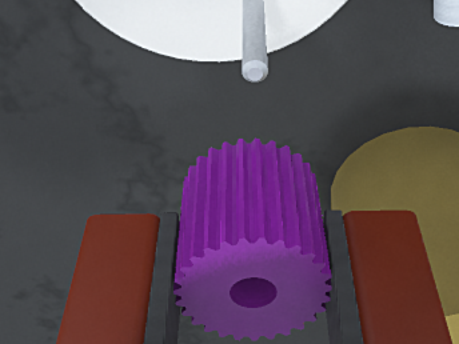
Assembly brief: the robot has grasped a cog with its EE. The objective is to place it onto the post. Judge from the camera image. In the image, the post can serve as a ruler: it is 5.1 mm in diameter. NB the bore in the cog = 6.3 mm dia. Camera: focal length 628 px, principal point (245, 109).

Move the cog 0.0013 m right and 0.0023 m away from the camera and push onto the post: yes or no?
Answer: No. That move goes the wrong way. Shift the cog 0.0013 m right and 0.0023 m toward the camera. Then slide it straight on.

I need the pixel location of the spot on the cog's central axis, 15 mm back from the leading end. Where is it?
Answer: (252, 265)

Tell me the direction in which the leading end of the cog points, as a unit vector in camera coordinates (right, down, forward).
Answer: [-0.02, -0.58, 0.81]

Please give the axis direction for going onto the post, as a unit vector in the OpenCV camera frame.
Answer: [0.00, -0.58, 0.81]

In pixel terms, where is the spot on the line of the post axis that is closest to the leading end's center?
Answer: (258, 179)

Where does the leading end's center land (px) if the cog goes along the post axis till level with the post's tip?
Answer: (248, 84)
